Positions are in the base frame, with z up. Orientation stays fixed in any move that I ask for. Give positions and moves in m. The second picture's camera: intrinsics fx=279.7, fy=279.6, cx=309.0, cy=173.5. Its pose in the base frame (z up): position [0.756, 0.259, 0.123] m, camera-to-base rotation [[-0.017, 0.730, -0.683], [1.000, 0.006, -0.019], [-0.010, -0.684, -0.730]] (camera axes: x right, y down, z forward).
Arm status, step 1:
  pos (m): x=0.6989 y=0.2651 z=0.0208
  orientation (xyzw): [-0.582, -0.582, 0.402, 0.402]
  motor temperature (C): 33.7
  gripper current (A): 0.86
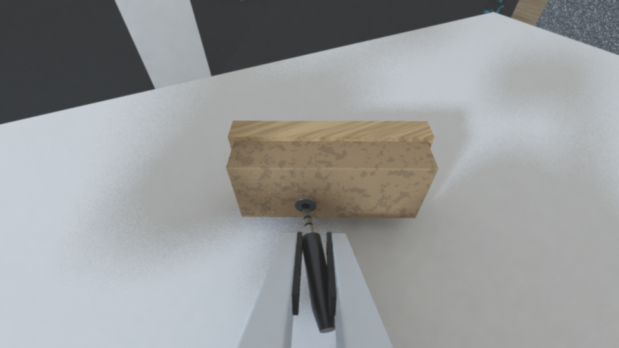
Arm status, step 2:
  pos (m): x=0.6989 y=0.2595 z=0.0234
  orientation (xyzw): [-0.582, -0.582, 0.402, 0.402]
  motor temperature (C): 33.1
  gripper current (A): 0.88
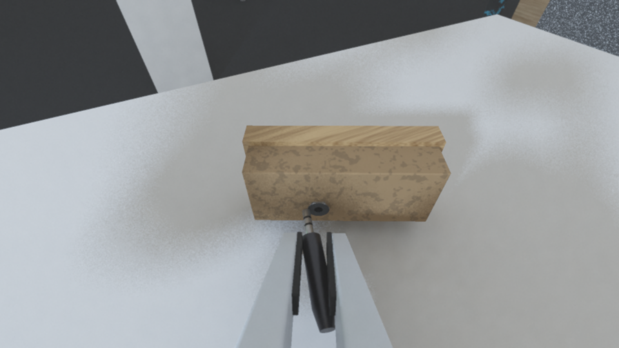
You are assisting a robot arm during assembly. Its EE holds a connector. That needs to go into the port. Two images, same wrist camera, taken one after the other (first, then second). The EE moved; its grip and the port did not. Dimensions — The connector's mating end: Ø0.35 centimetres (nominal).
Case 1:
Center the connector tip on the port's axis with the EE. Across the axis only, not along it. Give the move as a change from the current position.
x=0.0000 y=0.0056 z=0.0000

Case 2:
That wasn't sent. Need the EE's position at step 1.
x=0.6989 y=0.2651 z=0.0208

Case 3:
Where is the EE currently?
x=0.6989 y=0.2595 z=0.0234
